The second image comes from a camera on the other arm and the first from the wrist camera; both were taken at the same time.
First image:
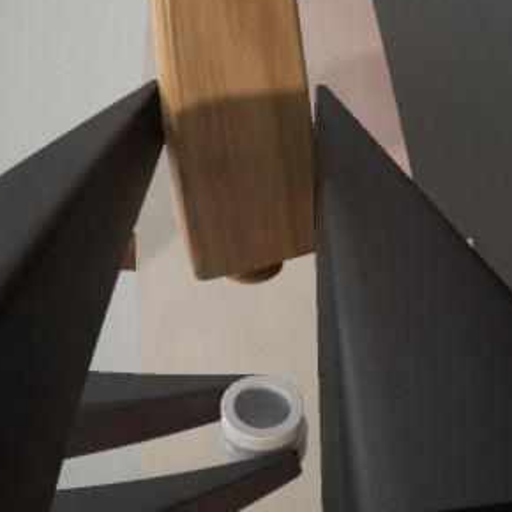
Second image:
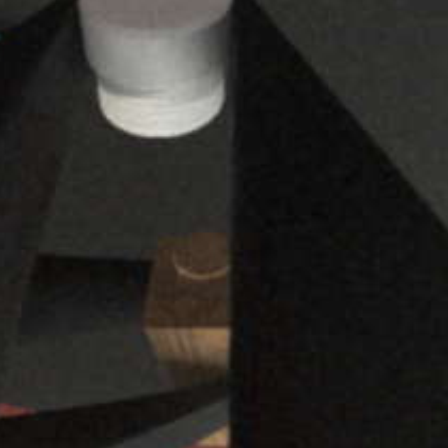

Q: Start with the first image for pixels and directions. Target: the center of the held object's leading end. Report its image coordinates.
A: (252, 266)

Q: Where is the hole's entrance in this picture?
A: (262, 405)

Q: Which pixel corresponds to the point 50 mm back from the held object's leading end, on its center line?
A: (226, 71)

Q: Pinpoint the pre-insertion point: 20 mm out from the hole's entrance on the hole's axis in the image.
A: (260, 364)

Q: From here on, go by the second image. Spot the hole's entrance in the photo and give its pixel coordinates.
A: (161, 96)

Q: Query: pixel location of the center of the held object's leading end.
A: (204, 252)

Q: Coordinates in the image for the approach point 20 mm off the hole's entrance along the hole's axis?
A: (167, 168)

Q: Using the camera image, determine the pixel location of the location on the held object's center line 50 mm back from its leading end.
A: (226, 363)

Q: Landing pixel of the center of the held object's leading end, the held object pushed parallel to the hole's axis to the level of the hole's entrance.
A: (199, 95)

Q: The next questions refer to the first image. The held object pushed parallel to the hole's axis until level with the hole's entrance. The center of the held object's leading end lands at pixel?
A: (257, 386)

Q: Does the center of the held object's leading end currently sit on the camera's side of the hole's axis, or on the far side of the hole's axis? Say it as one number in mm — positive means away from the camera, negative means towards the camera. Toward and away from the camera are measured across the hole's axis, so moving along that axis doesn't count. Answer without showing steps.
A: 7.2

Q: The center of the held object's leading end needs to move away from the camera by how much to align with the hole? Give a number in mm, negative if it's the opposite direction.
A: -7.2

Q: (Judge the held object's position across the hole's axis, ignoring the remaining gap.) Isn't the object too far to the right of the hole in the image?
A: No

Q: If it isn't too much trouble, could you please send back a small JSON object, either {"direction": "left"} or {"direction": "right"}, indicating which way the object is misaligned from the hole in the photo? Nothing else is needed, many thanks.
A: {"direction": "left"}

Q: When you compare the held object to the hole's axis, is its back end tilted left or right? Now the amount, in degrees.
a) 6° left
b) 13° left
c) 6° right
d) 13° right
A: a

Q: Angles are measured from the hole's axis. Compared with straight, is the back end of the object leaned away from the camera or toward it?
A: Away from the camera

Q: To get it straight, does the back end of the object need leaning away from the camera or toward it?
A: Toward the camera
